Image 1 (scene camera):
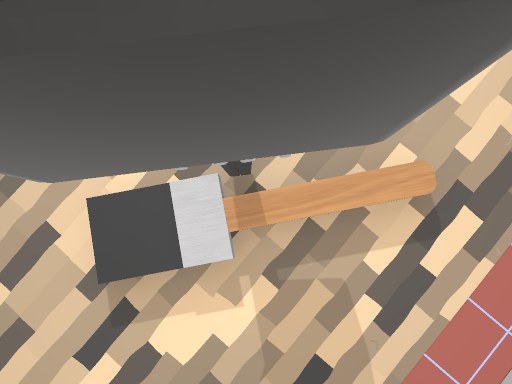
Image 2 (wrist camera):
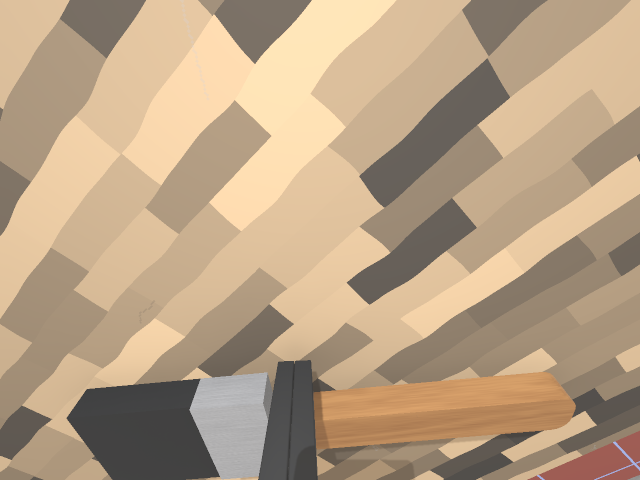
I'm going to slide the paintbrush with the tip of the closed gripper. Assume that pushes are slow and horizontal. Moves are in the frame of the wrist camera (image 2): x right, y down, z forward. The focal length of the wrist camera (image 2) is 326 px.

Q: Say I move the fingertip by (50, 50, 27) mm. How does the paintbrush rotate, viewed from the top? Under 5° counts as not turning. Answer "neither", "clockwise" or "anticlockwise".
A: clockwise

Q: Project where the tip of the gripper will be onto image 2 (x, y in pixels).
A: (414, 463)
